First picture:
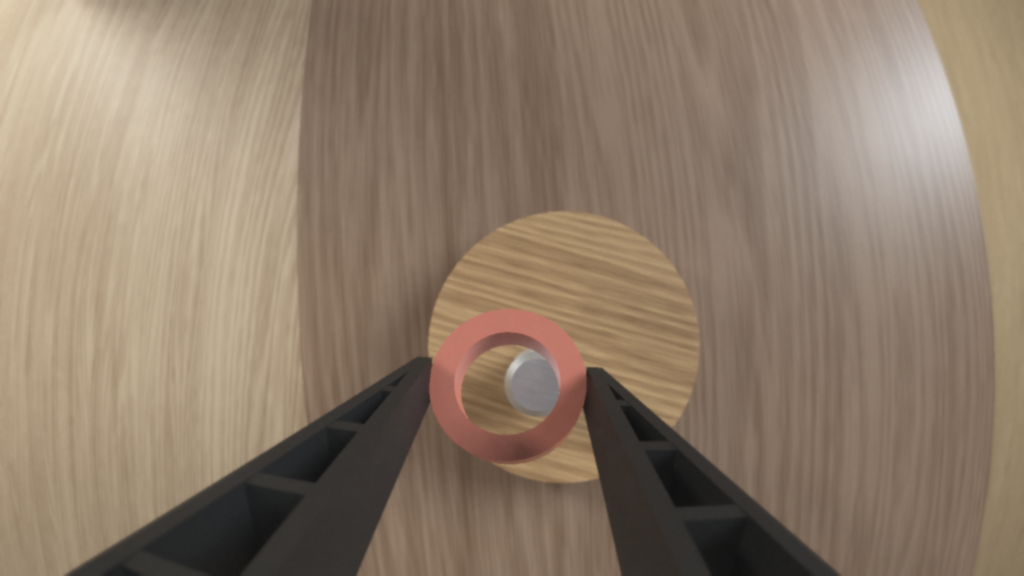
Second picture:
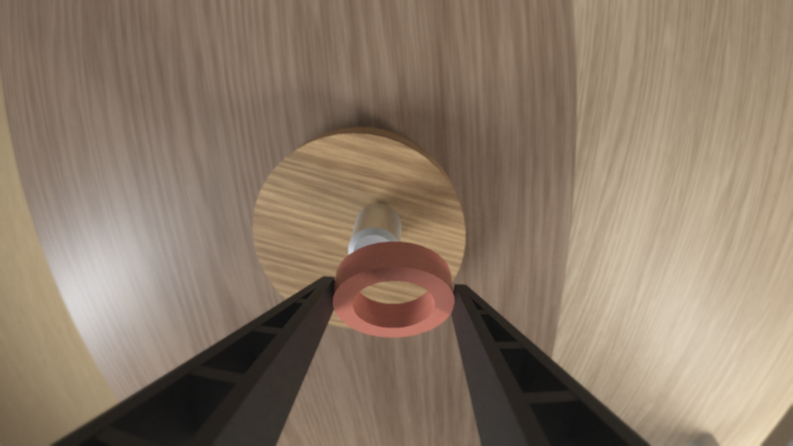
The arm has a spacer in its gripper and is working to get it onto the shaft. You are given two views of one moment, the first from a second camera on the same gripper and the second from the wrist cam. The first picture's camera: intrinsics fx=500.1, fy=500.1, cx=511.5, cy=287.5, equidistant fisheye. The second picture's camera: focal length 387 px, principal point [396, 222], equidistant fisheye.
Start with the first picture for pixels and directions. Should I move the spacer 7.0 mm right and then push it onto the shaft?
No. Swing the spacer's back end 20° down in the image, pivoting on its leading end. Then make that move, and guide it straight on.
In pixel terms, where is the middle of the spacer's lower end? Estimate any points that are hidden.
[509, 391]
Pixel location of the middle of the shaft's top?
[537, 385]
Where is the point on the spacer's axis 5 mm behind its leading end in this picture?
[508, 386]
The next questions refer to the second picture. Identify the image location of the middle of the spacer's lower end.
[393, 281]
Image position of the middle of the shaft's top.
[374, 254]
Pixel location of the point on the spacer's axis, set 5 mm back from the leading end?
[393, 294]
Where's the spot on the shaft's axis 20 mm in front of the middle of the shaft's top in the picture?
[370, 283]
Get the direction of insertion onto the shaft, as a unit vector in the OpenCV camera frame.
[0.01, -0.38, 0.93]
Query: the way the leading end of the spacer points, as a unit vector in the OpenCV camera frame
[-0.02, -0.68, 0.74]
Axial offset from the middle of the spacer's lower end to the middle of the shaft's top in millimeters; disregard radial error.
17.8 mm
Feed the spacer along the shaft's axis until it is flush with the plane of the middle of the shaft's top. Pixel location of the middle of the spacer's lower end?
[394, 255]
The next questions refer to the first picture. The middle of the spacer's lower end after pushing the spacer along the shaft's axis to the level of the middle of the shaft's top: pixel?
[512, 383]
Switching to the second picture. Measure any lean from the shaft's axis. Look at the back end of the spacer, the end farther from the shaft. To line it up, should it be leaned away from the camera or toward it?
Toward it
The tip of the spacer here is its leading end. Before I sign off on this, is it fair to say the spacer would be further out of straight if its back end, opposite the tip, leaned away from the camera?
Yes
